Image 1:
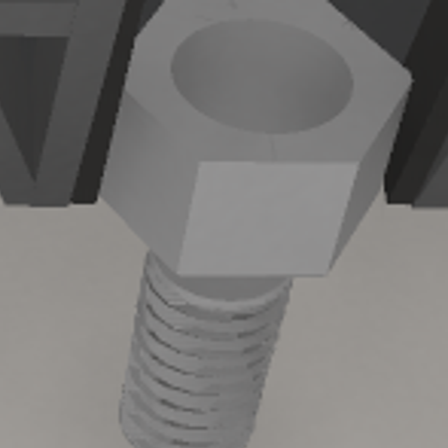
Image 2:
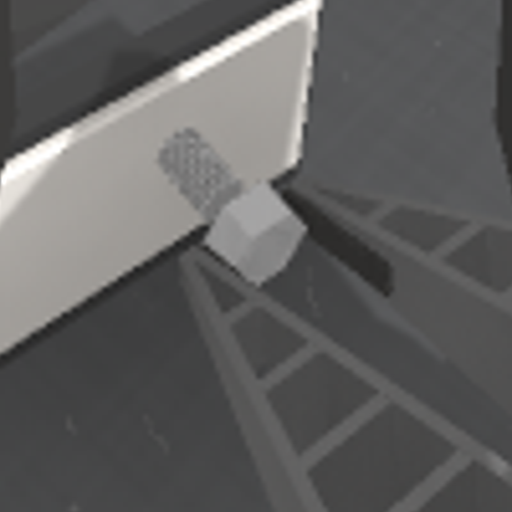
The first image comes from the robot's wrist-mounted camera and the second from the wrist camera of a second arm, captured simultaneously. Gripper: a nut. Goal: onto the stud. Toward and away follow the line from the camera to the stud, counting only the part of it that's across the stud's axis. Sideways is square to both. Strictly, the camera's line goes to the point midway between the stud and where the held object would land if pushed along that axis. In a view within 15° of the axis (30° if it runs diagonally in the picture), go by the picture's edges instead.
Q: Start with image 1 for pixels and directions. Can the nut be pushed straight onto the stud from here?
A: Yes. It's lined up and straight, so guide it straight on.
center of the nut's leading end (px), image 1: (234, 194)
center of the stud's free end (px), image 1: (222, 253)
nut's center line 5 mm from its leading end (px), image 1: (254, 108)
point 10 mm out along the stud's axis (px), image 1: (259, 84)
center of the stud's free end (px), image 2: (224, 201)
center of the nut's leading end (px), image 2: (239, 219)
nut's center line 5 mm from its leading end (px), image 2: (260, 244)
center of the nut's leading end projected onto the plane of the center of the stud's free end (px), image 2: (224, 201)
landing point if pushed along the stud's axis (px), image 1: (221, 253)
